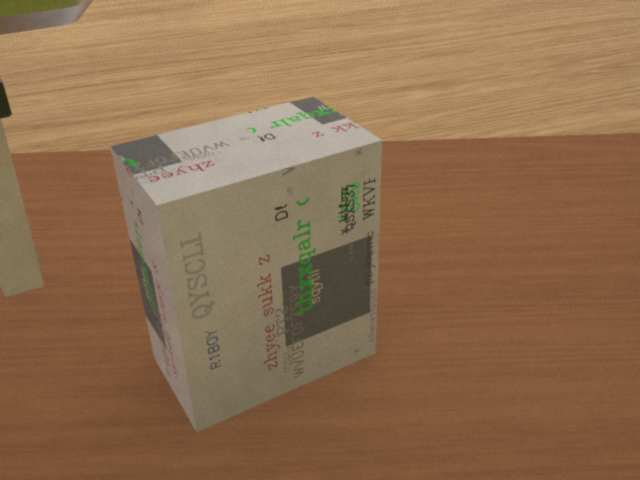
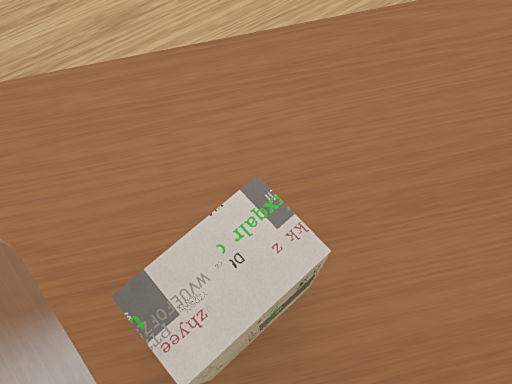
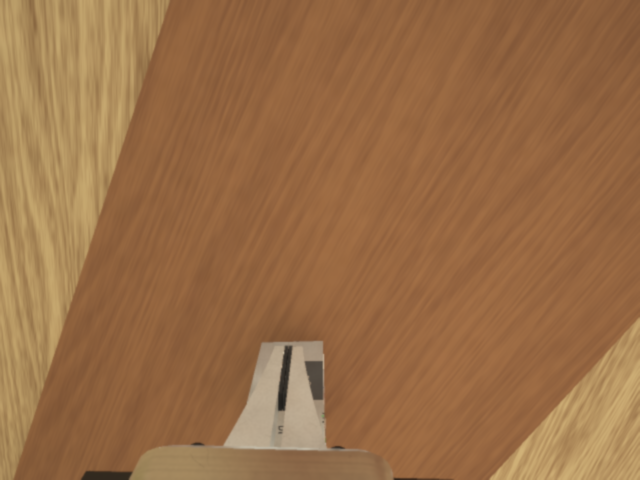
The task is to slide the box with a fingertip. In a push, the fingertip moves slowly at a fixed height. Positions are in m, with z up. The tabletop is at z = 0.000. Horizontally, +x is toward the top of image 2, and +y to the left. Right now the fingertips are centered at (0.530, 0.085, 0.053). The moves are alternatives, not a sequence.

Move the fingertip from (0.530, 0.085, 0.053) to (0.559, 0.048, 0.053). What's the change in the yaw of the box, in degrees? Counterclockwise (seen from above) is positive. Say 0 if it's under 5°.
0

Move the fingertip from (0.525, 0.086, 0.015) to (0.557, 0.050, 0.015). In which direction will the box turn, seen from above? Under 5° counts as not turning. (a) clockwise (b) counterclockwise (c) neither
c

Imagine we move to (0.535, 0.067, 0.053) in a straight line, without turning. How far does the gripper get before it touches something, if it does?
All the way
